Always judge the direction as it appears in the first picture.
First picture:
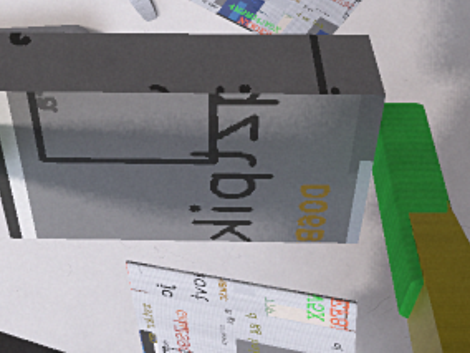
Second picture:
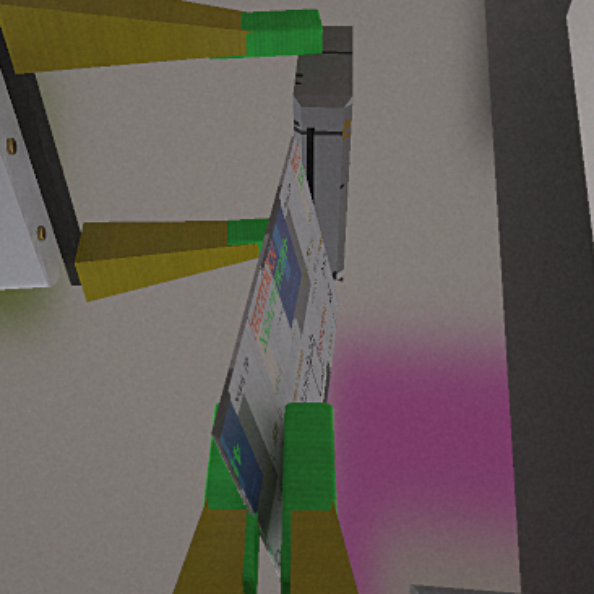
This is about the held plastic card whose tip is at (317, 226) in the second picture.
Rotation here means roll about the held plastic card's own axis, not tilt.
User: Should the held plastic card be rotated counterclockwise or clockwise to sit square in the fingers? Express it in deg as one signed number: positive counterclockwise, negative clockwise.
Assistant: 13

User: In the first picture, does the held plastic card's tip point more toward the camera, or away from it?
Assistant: Toward

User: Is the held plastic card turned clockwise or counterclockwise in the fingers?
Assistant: Clockwise
